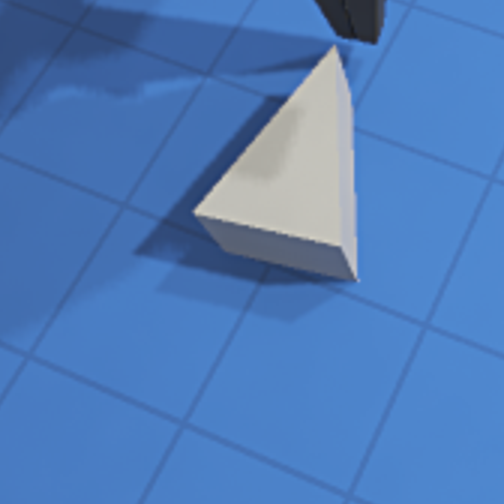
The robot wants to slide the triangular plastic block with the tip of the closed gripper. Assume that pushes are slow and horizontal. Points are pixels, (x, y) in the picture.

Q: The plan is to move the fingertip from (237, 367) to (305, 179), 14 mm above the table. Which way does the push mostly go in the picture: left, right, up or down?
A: up

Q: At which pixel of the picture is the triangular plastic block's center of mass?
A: (302, 186)

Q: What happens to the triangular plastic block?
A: It slides along with almost no turn.
